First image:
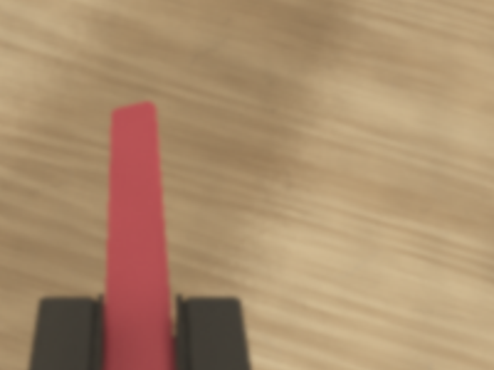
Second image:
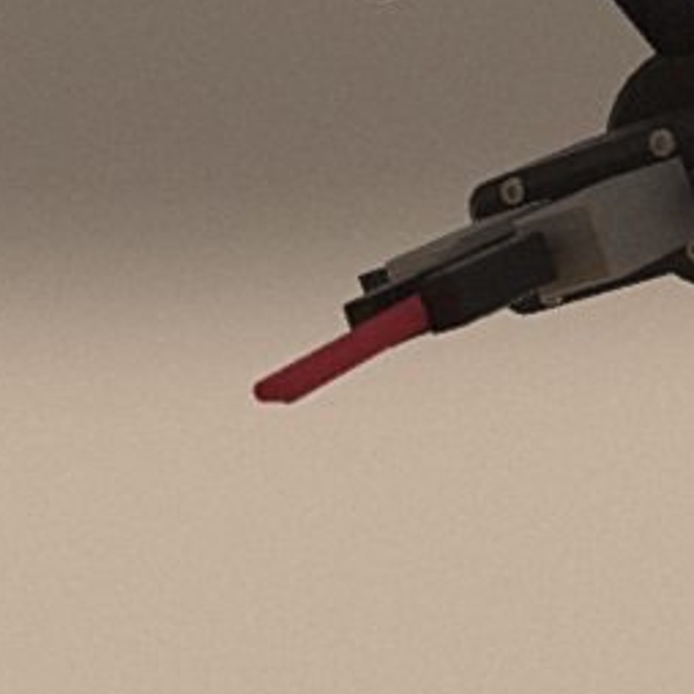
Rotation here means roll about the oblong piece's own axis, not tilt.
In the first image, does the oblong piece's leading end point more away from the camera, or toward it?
Away
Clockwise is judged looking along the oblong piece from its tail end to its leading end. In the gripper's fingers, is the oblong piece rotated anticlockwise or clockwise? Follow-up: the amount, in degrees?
15° anticlockwise
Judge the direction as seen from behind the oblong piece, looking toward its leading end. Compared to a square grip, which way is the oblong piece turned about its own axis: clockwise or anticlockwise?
Anticlockwise
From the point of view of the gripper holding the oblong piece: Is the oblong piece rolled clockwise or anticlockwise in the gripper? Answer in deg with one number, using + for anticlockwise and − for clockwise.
15
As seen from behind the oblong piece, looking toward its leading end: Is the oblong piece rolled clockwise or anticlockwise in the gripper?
Anticlockwise
